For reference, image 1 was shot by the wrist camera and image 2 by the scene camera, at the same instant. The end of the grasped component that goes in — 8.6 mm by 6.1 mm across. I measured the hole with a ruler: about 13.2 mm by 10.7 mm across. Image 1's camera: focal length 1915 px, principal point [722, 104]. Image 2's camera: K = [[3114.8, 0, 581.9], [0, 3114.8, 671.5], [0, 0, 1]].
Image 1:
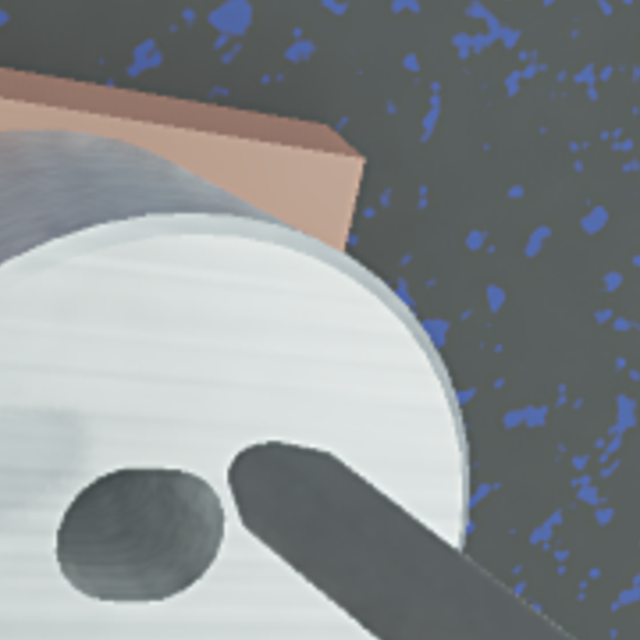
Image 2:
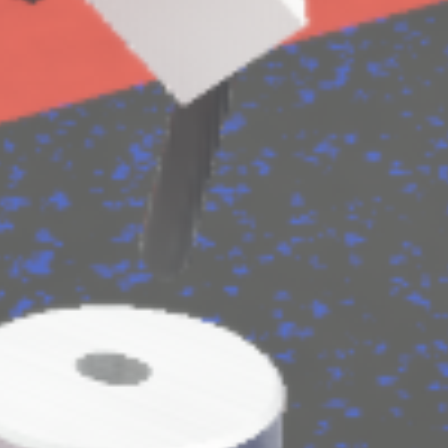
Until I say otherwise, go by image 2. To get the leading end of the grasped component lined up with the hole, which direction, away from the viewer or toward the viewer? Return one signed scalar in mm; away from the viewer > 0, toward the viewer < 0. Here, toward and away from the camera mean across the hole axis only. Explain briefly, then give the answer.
Image 2: leading end at [159, 271], hole at [113, 368]
Image 1: leading end at [257, 465], hole at [142, 535]
Let g be the gap along the axis, d the offset away from image 2's camera, and s the offset to the right in image 2
s ≈ 7.1 mm
In image 2 it looks 16.2 mm out along the axis: 0.89 g + 0.46 d = 16.2
In image 1 it looks 1.9 mm out along the axis: 0.46 g - 0.86 d + 0.23 s = 1.9
Solving: g = 14.4 mm, d = 7.4 mm
Answer: -7.4

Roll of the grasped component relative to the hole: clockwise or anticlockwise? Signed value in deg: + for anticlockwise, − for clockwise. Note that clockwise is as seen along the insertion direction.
6

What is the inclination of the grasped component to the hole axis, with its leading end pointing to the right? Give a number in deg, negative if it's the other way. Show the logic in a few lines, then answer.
Leading end at [159, 271]
30 mm back along its center line: [193, 135]
If it were straight, that would be at [165, 99]
The difference has a component of 28.4 px to the right
At about 6.41 px/mm, that's 28.4 / 6.41 = 4.4 mm
Its back end leans asin(4.4 / 30) = 8° that way, so its leading end points to the left
Answer: -8

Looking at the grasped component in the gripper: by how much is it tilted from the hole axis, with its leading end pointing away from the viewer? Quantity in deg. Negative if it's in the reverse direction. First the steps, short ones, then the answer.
If it were straight, the grasped component would be seen about 65° from end-on
It's seen about 47° from end-on
Its back end leans 65 - 47 = 18° toward the viewer, so its leading end points away from the viewer
Answer: 18
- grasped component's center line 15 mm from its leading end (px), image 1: [389, 570]
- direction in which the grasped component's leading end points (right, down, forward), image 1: [-0.73, -0.36, 0.58]
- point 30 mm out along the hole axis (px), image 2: [117, 199]
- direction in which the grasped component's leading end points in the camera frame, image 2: [-0.28, 0.62, 0.74]
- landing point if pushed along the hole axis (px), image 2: [157, 349]
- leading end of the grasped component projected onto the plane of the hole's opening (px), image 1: [189, 408]
